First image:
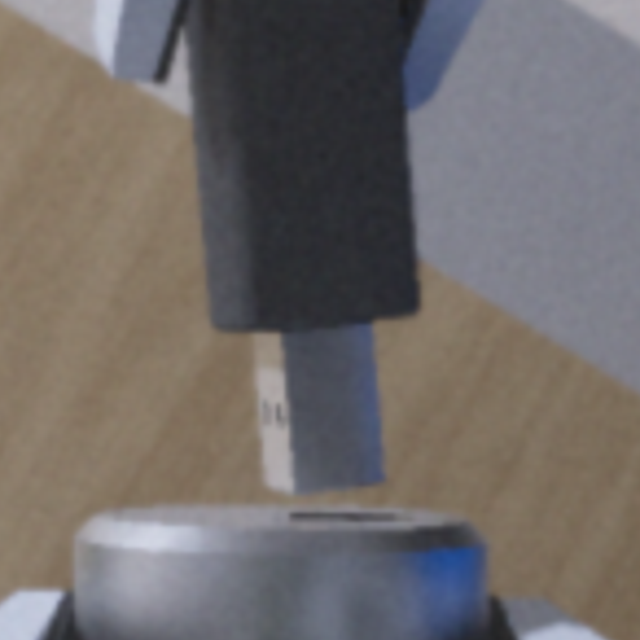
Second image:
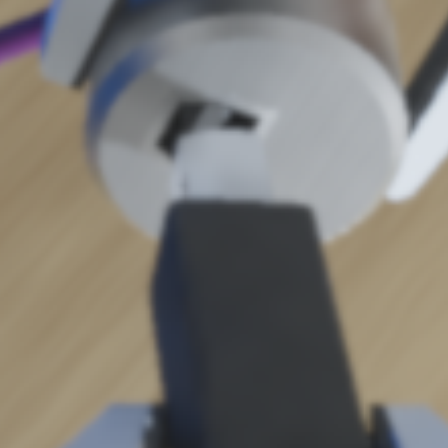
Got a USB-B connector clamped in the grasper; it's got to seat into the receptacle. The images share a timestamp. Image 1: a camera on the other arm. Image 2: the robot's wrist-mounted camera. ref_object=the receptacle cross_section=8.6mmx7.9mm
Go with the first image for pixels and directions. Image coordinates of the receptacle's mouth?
(342, 517)
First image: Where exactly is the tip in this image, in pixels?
(327, 486)
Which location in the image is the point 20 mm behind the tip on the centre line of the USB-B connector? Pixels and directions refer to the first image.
(304, 214)
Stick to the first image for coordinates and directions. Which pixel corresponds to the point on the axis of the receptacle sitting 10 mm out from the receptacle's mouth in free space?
(343, 381)
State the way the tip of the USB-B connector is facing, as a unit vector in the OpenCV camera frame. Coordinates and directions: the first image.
[0.09, 0.99, 0.13]
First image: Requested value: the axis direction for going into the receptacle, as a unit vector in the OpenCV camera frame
[-0.01, 1.00, 0.06]
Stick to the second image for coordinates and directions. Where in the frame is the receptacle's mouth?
(205, 136)
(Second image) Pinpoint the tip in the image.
(213, 161)
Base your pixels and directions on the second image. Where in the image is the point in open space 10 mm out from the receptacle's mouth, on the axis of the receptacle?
(205, 210)
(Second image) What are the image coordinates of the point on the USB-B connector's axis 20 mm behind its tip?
(241, 315)
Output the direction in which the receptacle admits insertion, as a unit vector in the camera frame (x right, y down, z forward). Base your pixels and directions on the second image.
[0.00, -0.74, 0.67]
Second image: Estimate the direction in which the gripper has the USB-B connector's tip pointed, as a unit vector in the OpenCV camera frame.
[-0.11, -0.72, 0.68]
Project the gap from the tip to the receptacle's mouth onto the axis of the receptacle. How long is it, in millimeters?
2.3 mm
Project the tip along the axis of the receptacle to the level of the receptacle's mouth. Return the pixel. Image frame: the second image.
(212, 145)
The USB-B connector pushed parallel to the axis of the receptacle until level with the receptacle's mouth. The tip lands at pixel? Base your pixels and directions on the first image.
(326, 516)
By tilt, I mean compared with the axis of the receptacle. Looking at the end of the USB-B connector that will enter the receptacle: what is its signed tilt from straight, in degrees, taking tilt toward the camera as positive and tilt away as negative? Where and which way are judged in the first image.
-4°
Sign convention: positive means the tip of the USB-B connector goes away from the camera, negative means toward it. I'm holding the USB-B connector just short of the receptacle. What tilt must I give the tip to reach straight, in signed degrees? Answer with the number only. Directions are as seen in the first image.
-4
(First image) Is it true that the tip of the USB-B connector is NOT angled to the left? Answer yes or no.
yes
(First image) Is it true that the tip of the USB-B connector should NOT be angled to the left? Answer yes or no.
no
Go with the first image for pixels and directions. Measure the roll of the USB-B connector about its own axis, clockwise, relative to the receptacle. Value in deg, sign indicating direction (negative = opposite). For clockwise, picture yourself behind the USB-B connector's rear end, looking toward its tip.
-15
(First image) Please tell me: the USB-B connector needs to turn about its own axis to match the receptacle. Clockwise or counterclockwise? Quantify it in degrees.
15° clockwise
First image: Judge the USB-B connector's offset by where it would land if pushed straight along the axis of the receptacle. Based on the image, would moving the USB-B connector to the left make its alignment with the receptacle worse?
Yes
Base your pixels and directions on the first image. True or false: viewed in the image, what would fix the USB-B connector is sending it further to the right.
True
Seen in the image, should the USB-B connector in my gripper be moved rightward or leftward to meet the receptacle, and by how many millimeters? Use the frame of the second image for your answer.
Leftward, 0.7 mm
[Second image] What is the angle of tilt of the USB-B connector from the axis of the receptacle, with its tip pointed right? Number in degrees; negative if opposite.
-7
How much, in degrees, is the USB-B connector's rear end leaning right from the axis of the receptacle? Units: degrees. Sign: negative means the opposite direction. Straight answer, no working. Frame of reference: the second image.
7
